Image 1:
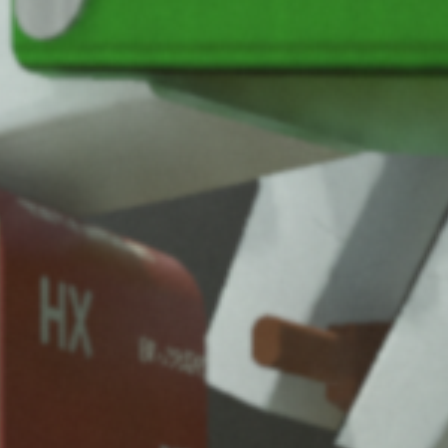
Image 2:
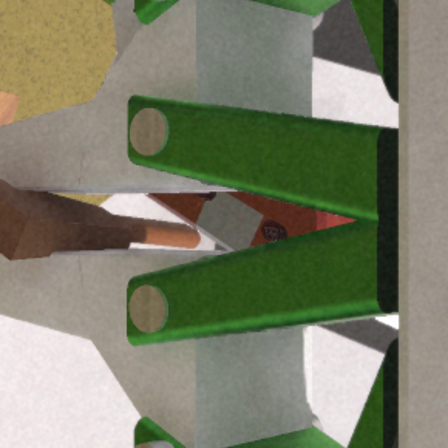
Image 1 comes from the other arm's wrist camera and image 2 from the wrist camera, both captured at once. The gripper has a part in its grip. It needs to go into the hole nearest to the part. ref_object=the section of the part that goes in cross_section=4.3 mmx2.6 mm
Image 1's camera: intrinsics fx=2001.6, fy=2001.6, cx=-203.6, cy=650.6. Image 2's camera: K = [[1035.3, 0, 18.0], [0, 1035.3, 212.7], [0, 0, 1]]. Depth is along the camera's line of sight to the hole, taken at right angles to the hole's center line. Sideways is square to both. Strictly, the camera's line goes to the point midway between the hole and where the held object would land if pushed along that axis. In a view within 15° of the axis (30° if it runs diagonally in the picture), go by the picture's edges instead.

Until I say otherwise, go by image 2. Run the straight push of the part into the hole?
No. Tilt the part's tail end 3° down in the image, pivoting on its leading end. Move the part 1 mm up in the image and 5 mm farther from the camera. Then guide it straight in.
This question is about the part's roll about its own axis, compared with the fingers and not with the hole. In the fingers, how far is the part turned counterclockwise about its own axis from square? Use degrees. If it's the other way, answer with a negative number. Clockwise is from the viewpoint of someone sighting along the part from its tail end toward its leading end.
-27
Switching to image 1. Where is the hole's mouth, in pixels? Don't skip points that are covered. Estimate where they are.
(97, 363)
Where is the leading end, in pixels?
(265, 340)
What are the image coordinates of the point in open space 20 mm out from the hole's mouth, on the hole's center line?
(210, 394)
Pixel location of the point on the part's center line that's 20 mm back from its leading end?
(362, 367)
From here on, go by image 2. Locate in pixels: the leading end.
(188, 236)
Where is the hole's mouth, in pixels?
(274, 232)
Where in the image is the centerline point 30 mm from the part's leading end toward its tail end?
(29, 217)
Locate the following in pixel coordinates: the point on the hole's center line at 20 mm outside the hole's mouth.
(193, 229)
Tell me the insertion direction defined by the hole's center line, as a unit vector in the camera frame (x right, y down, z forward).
[0.74, 0.03, 0.68]
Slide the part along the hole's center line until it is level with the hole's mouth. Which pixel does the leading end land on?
(302, 239)
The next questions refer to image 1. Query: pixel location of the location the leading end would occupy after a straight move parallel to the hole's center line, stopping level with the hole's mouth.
(116, 289)
